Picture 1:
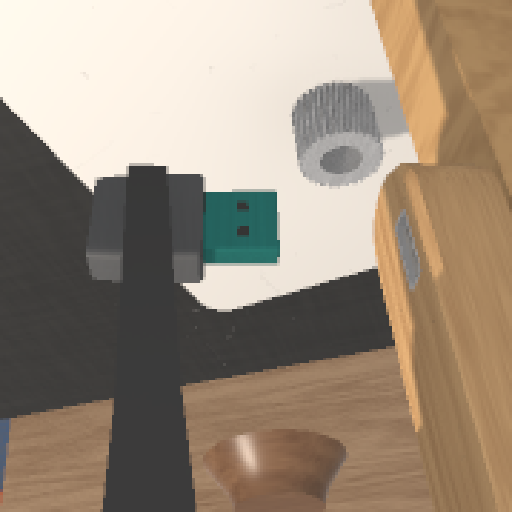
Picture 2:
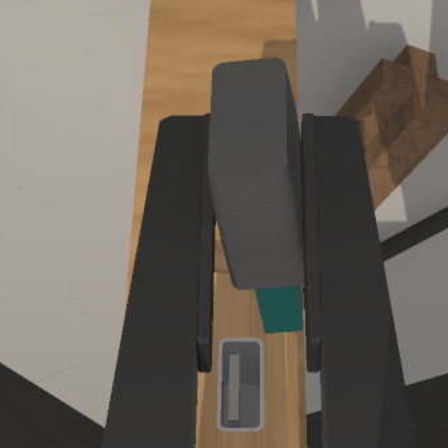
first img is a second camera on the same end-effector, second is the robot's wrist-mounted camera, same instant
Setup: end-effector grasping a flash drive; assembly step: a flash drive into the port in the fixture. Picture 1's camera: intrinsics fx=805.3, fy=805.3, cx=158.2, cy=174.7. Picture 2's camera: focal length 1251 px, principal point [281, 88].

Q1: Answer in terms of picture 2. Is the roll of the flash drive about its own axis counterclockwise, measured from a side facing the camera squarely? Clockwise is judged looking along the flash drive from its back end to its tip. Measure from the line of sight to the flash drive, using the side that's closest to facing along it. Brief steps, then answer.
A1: Across its tip, its midline runs from [264, 292] to [302, 289]
Square to the camera, that would run from [264, 294] to [302, 286]
So it's rolled about 9° clockwise
=> No
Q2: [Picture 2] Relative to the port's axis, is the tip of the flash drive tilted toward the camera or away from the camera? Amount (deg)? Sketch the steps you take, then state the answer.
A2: If it were straight, the flash drive would be seen about 32° from end-on
It's seen about 37° from end-on
Its back end leans 37 - 32 = 5° away from the camera, so its tip points toward the camera
=> Toward, 5°
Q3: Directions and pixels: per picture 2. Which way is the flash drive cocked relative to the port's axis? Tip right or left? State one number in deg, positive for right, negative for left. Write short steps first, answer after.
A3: Tip at [283, 290]
30 mm back along its center line: [248, 116]
If it were straight, that would be at [288, 129]
The difference has a component of 39.7 px left
At about 9.92 px/mm, that's 39.7 / 9.92 = 4.0 mm
Its back end leans asin(4.0 / 30) = 8° that way, so its tip points right
=> +8
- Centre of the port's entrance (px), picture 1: [407, 248]
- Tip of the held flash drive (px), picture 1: [278, 226]
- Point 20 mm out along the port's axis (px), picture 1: [290, 246]
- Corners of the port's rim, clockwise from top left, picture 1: [404, 210], [420, 271], [411, 288], [396, 228]
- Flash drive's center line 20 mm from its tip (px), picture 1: [155, 227]
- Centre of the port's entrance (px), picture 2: [240, 383]
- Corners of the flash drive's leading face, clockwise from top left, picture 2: [264, 251], [301, 248], [303, 332], [264, 335]
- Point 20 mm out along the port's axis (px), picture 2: [238, 303]
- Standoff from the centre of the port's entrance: 22.9 mm
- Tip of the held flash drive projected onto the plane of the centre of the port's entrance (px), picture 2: [280, 384]
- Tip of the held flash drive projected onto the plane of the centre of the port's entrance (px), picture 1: [417, 230]
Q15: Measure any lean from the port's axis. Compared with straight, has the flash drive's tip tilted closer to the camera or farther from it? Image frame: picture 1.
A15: Closer to the camera.
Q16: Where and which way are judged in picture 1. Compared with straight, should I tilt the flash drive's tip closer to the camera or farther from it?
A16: Farther from the camera.
